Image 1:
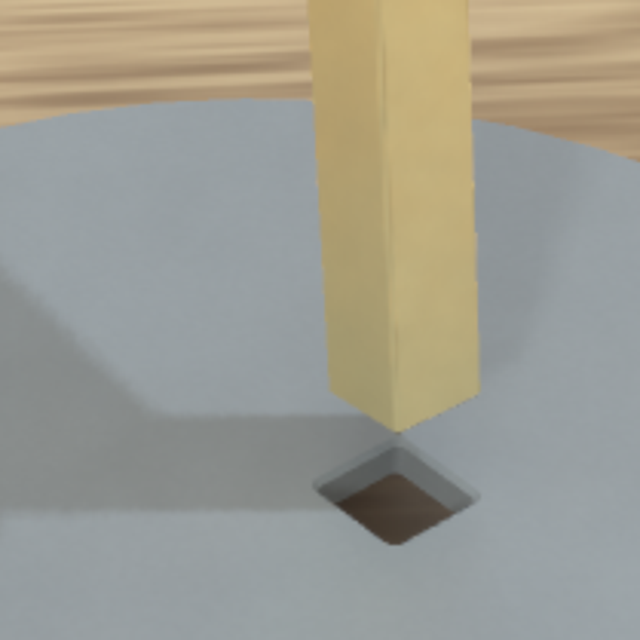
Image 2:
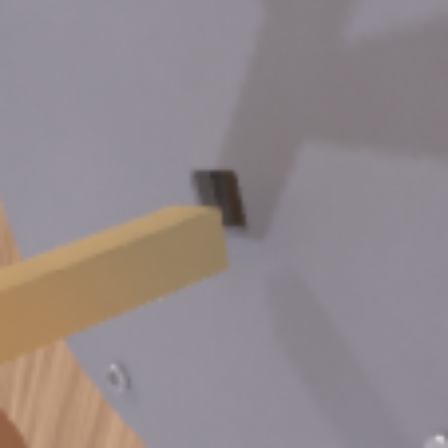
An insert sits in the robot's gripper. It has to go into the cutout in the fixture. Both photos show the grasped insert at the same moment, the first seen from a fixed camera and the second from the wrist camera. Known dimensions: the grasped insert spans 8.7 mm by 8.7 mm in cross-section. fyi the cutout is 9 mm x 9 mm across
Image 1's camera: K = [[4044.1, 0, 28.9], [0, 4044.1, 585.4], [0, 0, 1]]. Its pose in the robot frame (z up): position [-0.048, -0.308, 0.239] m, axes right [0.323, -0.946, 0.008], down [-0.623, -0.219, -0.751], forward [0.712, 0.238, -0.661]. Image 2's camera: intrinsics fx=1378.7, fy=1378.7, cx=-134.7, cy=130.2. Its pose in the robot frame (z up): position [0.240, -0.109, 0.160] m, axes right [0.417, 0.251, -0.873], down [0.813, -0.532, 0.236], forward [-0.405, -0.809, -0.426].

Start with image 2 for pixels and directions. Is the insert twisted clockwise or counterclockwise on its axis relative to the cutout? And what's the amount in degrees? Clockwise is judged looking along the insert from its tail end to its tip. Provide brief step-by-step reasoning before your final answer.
Across its tip, its midline runs from [198, 208] to [206, 263]
Matched to the cutout, that would run from [196, 208] to [208, 263]
So it's rolled about 3° clockwise
=> 3° clockwise

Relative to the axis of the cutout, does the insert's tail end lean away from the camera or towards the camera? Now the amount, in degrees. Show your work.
Tip at [202, 236]
30 mm back along its center line: [41, 299]
If it were straight, that would be at [21, 299]
The difference has a component of 16.8 px towards the camera
At about 3.94 px/mm, that's 16.8 / 3.94 = 4.3 mm
Its tail end leans asin(4.3 / 30) = 8° that way, so its tip points away from the camera
=> 8° towards

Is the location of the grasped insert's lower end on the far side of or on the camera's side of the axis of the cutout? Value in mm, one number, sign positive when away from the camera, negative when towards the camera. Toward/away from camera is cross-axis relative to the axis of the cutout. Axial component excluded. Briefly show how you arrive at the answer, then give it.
Image 2: tip at [202, 236], cutout at [218, 202]
Image 1: tip at [404, 394], cutout at [396, 490]
Let g be the gap along the axis, d the offset away from image 2's camera, and s the offset downward in image 2
s ≈ 3.7 mm
In image 2 it looks 3.5 mm out along the axis: 0.79 g + 0.62 d - 0.01 s = 3.5
In image 1 it looks 7.5 mm out along the axis: 0.77 g - 0.31 d + 0.56 s = 7.5
Solving: g = 6.2 mm, d = -2.2 mm
=> -2.2
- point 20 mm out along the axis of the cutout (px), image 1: [414, 285]
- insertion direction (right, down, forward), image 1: [-0.01, 0.75, 0.66]
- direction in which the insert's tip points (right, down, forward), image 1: [0.09, 0.81, 0.57]
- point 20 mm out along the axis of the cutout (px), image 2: [104, 240]
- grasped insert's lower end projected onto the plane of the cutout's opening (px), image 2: [236, 224]
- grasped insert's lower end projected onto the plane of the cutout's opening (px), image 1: [399, 456]
